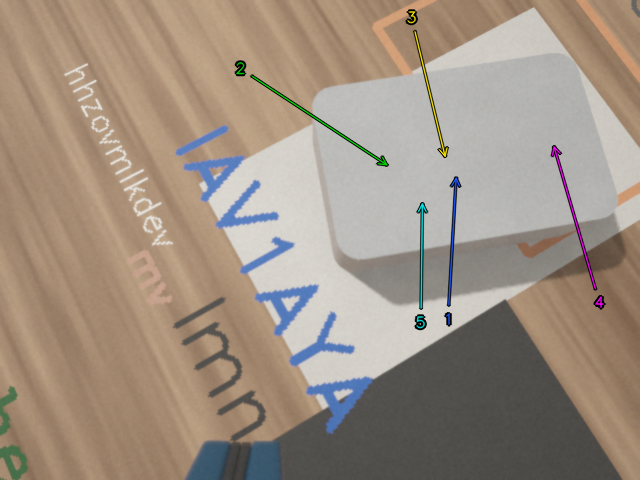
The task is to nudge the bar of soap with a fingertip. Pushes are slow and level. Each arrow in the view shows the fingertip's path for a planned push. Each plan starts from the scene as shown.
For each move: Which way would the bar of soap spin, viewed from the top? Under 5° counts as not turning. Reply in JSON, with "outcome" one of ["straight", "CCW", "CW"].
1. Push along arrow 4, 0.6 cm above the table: {"outcome": "CCW"}
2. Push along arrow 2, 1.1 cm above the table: {"outcome": "CCW"}
